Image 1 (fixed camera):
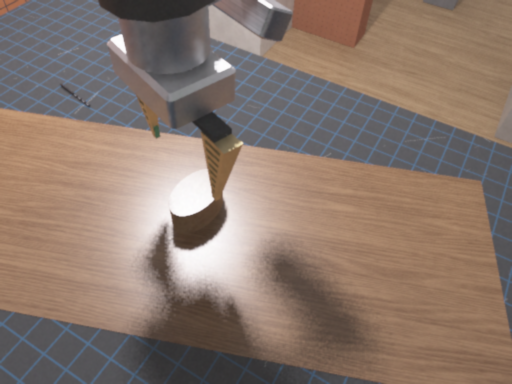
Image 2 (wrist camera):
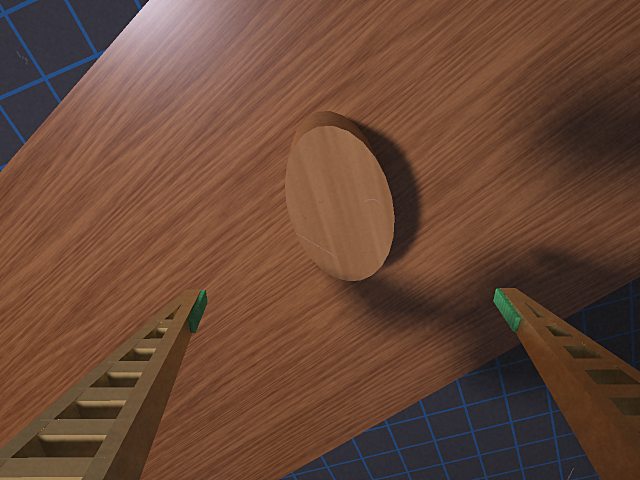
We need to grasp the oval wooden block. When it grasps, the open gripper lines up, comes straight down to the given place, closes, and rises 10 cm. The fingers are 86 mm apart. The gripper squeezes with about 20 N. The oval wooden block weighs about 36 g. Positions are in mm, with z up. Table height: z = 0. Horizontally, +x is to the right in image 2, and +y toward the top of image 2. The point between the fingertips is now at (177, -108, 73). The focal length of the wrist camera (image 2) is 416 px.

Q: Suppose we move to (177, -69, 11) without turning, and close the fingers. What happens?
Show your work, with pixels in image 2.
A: Open fingertips: (230, 120) and (451, 120)
Their height above the table: 11 mm
Way in: clear.
The fingers overlap it by 18 mm from their tips.
They meet a corner or a slope.
That's too steep for friction to hold.
Answer: It slips out as the fingers close.
